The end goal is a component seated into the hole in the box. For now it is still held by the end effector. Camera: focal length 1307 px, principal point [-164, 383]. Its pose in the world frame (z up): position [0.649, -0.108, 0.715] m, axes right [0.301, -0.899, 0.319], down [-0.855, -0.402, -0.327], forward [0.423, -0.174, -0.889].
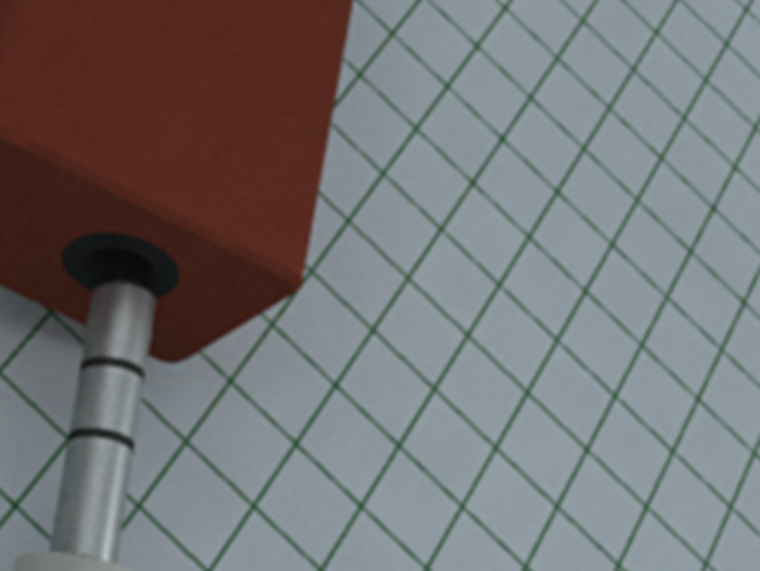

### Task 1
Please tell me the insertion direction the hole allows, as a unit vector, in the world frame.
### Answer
[1.00, 0.00, 0.00]
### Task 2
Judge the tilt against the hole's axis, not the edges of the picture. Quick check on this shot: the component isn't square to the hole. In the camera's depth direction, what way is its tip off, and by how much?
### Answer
Toward the camera, 5°
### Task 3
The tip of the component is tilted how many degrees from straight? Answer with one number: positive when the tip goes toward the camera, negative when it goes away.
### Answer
+5°
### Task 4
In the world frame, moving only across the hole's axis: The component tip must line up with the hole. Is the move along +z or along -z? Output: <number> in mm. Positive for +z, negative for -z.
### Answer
+2
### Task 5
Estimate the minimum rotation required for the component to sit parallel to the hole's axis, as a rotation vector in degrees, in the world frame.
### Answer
[0, 3, -6]
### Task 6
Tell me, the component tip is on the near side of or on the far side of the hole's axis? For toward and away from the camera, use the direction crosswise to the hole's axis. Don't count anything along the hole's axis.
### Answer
far side
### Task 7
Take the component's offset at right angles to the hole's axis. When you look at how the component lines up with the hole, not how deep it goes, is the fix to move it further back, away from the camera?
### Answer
No
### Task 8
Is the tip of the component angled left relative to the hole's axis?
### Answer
yes
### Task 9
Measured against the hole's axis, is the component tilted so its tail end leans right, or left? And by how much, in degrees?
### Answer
right, 4 deg
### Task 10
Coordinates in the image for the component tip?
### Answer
[125, 290]
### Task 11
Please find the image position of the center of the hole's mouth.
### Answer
[120, 267]
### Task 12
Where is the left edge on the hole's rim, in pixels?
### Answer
[86, 260]
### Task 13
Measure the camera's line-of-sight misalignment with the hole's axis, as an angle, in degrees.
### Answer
57 deg
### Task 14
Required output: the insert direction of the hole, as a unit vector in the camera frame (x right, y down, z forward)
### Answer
[0.30, -0.85, 0.42]
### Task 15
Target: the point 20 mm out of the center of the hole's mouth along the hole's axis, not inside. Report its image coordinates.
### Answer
[75, 441]
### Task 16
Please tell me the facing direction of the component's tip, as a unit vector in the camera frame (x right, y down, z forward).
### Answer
[0.22, -0.91, 0.36]
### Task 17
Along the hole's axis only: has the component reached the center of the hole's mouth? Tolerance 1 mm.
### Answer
yes
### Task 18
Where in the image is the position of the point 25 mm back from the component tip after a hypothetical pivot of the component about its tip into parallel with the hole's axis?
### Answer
[69, 510]
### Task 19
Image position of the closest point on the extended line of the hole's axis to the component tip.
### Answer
[118, 274]
